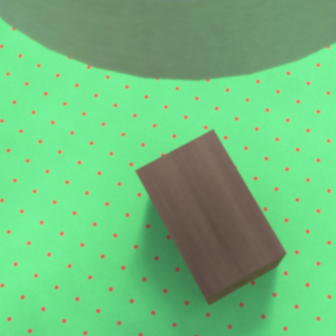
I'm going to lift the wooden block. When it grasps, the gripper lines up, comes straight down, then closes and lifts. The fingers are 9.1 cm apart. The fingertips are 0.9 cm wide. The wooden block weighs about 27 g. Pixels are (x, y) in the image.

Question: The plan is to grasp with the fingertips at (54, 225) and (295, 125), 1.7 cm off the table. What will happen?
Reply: It's held firmly, and lifts cleanly.
